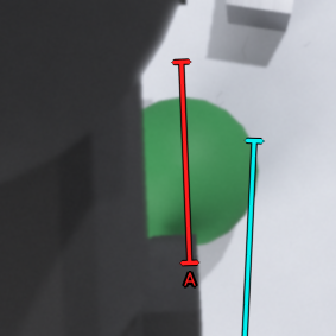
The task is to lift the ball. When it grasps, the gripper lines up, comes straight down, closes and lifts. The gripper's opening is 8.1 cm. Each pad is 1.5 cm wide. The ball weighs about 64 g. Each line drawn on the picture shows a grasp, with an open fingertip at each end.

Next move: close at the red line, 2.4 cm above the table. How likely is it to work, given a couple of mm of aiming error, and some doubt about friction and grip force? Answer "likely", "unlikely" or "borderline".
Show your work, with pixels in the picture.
Open fingertips: (181, 62) and (189, 262)
Way in: clear.
The fingers overlap it by 3.5 cm from their tips.
Width at the pads: 5.9 cm
Once gripped, the pads press on it head-on.
Weight: about 64 g
Center of mass: (183, 172), 0.1 cm horizontally from the middle of where it's gripped
The pads can hold that.
Answer: likely
